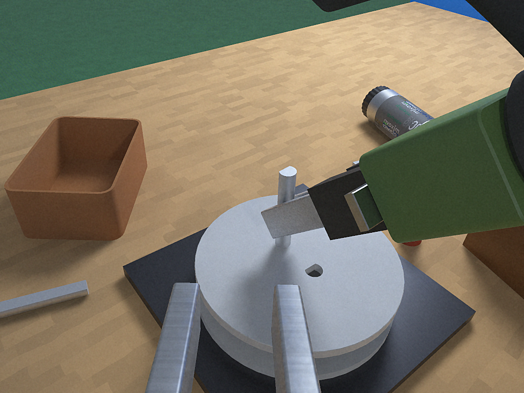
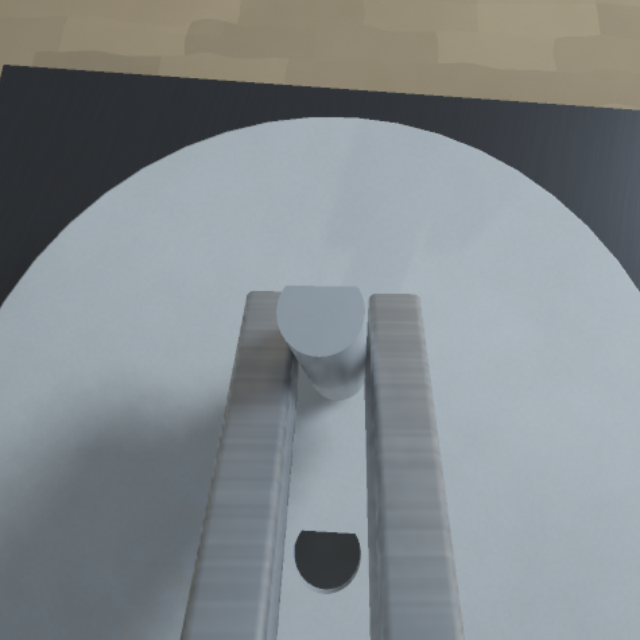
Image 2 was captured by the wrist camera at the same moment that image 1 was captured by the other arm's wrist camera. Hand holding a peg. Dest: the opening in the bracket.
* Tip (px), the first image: (282, 242)
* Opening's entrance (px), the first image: (313, 270)
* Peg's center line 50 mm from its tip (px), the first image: (286, 192)
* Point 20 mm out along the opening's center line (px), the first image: (317, 250)
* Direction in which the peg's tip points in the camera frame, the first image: [-0.02, 0.77, 0.64]
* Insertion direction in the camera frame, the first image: [-0.05, 0.78, 0.62]
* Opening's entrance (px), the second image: (326, 555)
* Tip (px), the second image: (338, 370)
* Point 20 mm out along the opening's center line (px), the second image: (325, 565)
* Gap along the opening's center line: 0.3 mm
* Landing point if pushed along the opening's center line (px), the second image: (338, 370)
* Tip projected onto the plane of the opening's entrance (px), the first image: (282, 242)
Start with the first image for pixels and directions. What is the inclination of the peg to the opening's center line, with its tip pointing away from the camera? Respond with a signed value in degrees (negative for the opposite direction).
1
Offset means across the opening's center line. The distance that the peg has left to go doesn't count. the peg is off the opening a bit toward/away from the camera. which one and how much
away, 22.9 mm
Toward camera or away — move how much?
22.9 mm toward the camera.
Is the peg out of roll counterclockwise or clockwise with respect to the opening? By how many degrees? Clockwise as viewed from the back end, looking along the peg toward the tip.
Counterclockwise, 3°
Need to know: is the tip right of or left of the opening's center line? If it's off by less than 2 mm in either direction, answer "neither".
Left
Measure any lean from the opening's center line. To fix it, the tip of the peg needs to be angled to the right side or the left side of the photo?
It needs to be angled to the left side.
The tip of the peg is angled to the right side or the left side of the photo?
It is angled to the right side.
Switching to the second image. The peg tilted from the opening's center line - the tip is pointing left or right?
Right
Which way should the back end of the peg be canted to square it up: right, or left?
It should be canted right.
